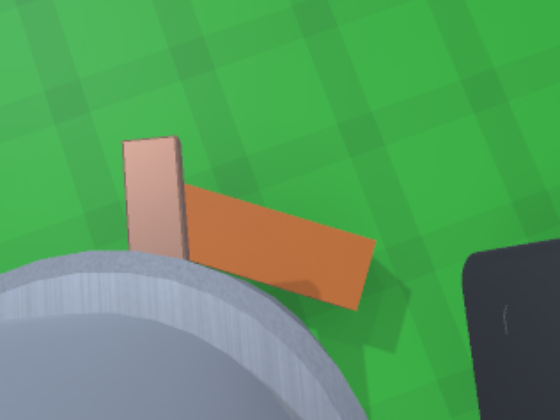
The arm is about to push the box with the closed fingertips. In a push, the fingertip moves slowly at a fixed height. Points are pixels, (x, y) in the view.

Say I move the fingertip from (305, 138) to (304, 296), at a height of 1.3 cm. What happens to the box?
It slides, and turns clockwise by about 50° (seen from above).
